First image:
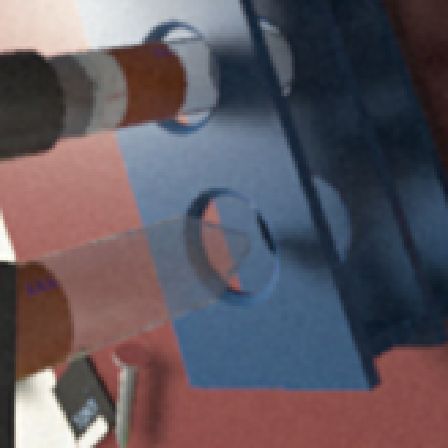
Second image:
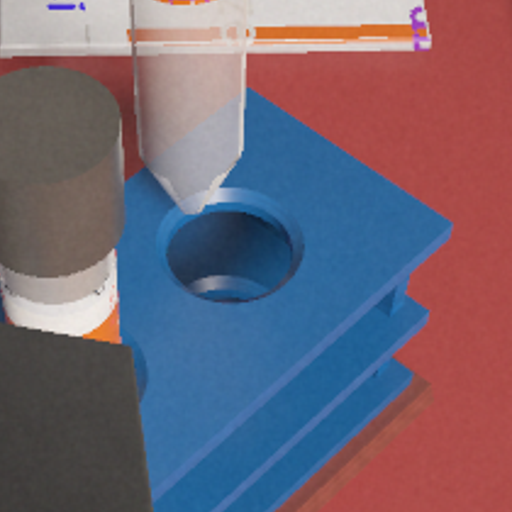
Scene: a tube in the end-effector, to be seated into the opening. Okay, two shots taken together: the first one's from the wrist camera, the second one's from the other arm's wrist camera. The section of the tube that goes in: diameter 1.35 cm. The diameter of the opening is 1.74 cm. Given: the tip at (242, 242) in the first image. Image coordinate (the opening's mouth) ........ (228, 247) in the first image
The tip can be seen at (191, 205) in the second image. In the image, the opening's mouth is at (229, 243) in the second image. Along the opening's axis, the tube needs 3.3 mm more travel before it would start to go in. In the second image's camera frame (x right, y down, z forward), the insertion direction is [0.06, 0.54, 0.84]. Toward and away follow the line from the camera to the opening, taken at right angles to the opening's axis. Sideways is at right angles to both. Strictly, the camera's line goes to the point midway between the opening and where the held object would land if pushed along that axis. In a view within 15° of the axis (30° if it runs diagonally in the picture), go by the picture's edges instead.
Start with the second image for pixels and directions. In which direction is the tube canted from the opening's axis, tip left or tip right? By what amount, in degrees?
right, 1.3°
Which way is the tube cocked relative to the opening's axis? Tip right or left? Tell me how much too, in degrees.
right, 1.3°
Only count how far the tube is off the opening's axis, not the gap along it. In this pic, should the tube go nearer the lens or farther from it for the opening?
Nearer
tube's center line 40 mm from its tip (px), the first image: (45, 310)
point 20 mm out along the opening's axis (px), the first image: (142, 278)
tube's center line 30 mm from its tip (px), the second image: (188, 38)
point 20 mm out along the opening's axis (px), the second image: (235, 142)
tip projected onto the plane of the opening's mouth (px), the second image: (191, 221)
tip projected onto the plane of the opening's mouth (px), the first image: (256, 237)
